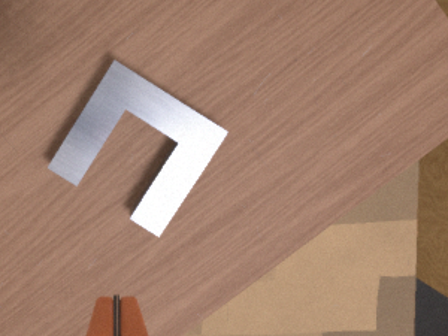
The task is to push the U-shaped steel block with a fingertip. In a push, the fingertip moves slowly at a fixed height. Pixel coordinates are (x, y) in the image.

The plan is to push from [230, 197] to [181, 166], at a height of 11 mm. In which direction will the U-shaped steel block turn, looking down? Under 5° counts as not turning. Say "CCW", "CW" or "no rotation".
no rotation
